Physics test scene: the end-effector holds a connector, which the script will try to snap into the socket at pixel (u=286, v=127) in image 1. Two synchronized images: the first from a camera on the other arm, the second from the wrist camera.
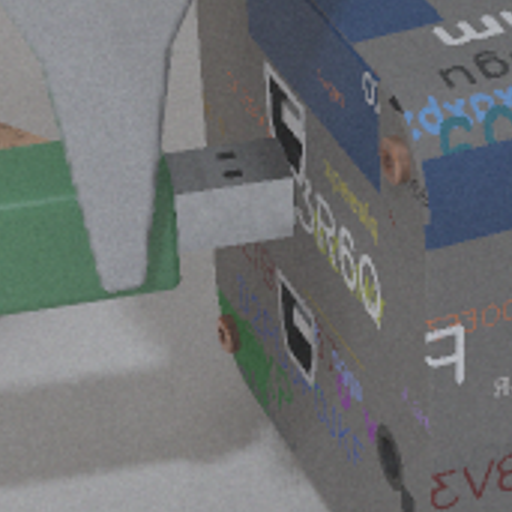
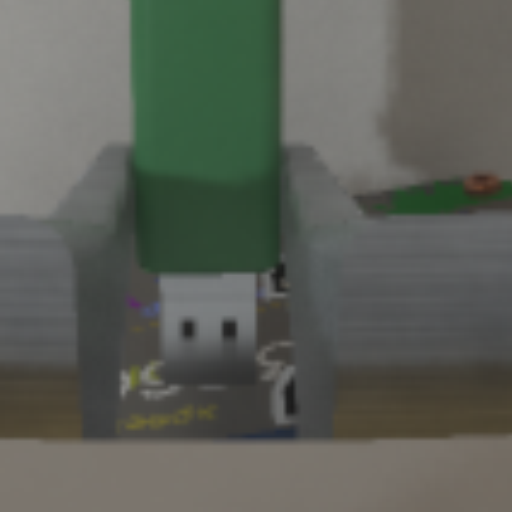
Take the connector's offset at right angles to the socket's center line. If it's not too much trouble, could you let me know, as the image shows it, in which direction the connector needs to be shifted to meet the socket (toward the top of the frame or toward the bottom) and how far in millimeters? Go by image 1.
Toward the top of the frame, 5.9 mm

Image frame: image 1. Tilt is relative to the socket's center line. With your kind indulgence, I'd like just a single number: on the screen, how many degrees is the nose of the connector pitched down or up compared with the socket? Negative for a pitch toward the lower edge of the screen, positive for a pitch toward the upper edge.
-5°

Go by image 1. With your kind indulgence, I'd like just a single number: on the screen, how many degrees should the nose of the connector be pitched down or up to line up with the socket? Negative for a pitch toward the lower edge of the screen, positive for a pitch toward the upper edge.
+5°

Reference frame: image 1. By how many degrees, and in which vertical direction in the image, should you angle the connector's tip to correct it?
5° up

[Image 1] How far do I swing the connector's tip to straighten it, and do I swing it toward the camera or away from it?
8°, away from the camera

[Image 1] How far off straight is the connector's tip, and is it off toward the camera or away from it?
8°, toward the camera

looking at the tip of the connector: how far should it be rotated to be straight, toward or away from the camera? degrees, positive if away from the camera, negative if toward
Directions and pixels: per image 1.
+8°

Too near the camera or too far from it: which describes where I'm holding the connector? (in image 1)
Too near the camera.

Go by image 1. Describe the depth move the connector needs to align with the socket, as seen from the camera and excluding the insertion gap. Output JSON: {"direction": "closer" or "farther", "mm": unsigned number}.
{"direction": "farther", "mm": 8.6}

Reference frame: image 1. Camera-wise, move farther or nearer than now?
Farther
